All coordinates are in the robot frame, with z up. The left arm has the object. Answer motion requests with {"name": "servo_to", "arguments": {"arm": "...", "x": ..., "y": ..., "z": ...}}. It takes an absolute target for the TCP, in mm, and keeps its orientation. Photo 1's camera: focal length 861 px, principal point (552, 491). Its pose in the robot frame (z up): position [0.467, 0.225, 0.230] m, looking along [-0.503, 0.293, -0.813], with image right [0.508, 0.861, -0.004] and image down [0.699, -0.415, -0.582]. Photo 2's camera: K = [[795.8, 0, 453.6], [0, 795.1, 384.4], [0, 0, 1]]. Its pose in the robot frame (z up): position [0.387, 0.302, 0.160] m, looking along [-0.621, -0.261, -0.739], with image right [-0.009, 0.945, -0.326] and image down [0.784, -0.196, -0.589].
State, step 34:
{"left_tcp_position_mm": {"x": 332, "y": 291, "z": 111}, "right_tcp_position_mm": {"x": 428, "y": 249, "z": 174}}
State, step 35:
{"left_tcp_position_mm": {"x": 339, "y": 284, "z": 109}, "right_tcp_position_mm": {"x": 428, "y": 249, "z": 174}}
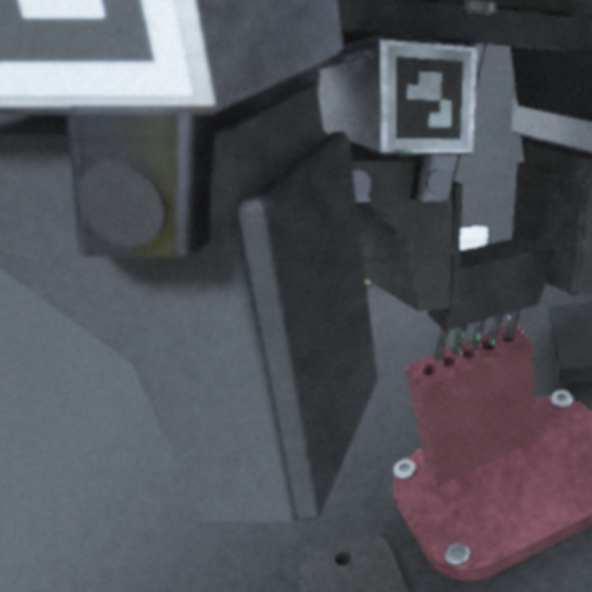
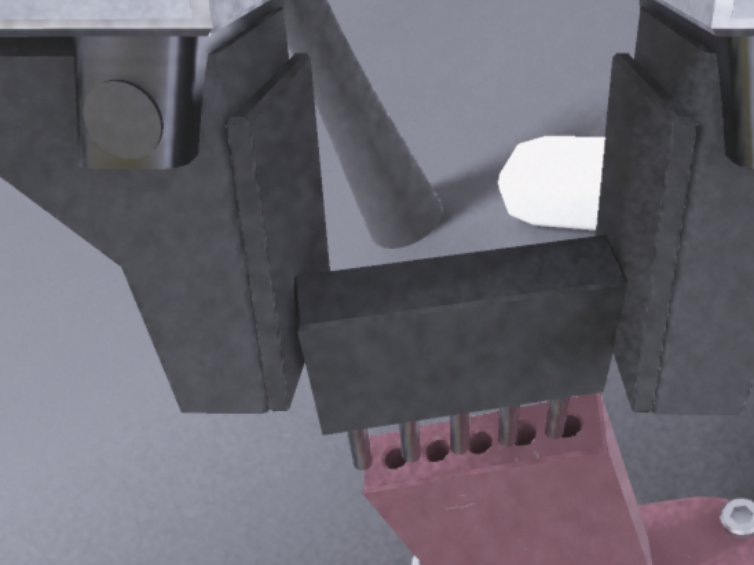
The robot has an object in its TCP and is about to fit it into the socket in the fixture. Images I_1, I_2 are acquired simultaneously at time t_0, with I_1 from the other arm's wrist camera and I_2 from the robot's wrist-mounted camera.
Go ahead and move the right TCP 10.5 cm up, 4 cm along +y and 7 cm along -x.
{"name": "servo_to", "arguments": {"arm": "right", "x": 358, "y": 289, "z": 279}}
